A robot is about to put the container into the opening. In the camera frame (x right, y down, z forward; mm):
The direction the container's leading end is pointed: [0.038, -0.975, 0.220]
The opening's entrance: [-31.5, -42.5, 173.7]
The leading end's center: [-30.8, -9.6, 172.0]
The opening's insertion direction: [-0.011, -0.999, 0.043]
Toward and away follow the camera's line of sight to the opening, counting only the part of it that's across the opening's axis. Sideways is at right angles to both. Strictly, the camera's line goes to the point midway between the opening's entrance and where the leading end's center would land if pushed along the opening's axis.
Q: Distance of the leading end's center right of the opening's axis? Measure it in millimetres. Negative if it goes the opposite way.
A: +0.3
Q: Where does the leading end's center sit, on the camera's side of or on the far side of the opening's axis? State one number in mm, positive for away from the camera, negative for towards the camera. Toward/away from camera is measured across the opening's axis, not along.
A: -0.4
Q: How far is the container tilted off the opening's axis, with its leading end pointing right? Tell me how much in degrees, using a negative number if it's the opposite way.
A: +5
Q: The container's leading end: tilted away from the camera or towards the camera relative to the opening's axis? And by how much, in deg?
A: away, 10 degrees
